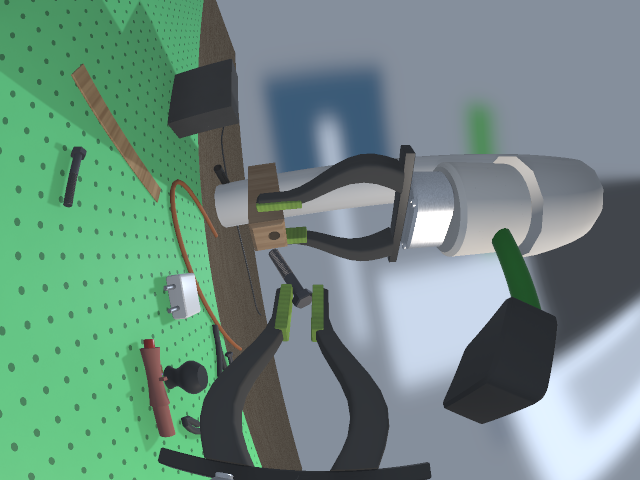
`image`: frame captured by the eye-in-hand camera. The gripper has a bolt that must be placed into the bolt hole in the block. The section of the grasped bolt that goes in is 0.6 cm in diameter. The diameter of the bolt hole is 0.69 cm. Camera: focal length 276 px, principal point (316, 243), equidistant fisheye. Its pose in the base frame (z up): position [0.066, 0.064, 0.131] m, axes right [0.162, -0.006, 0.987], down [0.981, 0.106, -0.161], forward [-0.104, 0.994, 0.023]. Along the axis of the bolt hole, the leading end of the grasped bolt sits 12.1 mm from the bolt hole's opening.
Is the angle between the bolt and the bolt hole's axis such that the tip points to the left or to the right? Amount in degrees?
Left, 19°

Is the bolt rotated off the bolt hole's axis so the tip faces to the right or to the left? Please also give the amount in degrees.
Left, 19°

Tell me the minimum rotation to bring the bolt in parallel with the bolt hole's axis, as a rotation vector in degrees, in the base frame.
[12, 15, -2]

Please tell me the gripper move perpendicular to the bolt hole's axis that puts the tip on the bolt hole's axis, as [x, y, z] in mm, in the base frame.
[-0.3, -0.3, 1.7]

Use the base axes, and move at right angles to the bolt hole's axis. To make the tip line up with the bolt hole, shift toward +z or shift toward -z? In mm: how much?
+z, 1.7 mm
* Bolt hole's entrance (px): (274, 235)
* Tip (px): (273, 252)
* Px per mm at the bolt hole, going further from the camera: 1.3
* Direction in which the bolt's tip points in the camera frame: [-0.51, -0.63, 0.58]
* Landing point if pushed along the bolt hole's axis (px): (271, 236)
